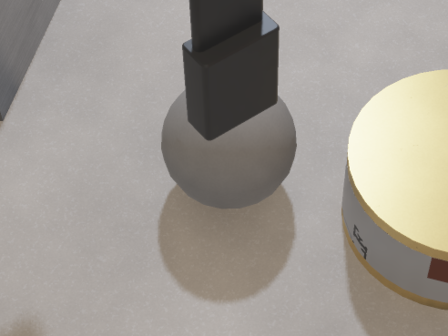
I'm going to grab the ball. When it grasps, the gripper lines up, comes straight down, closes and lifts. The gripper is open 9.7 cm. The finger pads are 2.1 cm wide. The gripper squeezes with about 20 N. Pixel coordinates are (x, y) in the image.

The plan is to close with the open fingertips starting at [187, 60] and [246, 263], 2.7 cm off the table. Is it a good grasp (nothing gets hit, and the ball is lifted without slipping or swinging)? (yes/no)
yes
